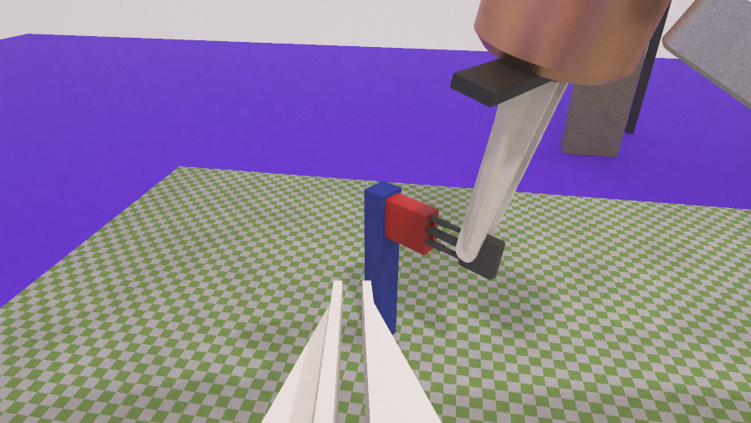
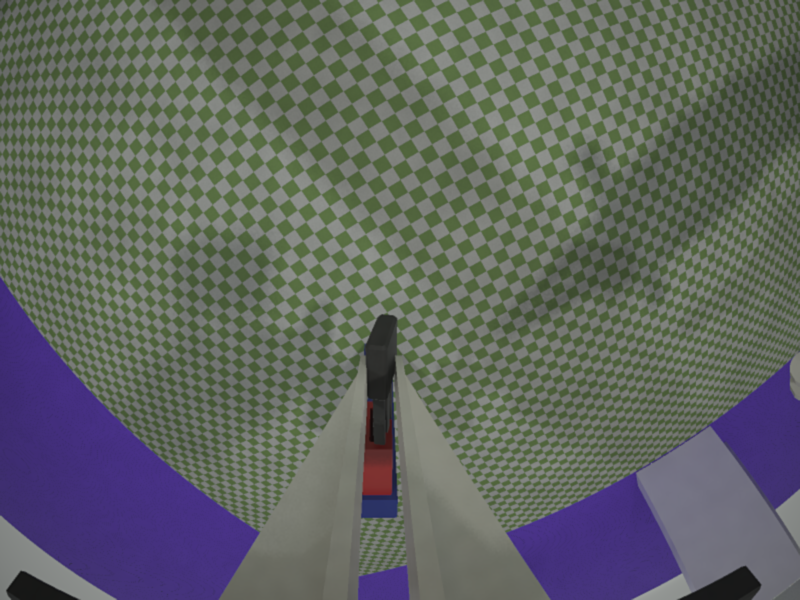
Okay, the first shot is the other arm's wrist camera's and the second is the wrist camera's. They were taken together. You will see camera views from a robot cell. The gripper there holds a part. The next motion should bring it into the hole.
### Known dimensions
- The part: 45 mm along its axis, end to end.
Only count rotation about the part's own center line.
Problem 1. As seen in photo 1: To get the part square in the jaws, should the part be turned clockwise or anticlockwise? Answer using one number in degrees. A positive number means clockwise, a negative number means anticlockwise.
-11
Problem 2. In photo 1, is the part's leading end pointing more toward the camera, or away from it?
Away
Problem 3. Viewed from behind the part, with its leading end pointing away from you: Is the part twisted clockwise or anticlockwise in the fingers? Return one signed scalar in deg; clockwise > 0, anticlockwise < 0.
11
